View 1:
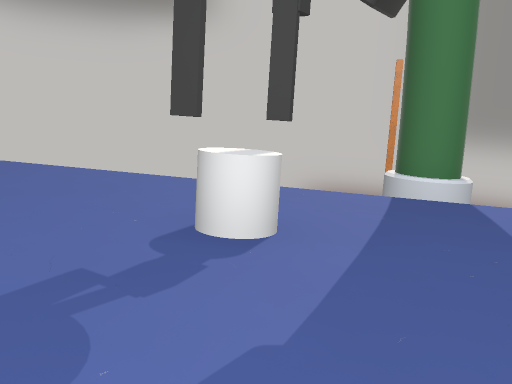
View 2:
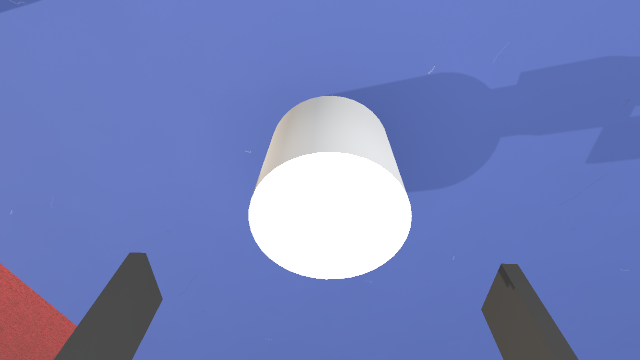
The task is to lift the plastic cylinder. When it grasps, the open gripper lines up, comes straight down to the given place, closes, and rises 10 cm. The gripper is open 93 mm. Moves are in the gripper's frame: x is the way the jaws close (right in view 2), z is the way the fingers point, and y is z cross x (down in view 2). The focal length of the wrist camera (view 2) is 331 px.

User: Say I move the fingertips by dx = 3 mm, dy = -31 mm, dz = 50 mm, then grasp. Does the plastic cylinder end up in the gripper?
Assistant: No.
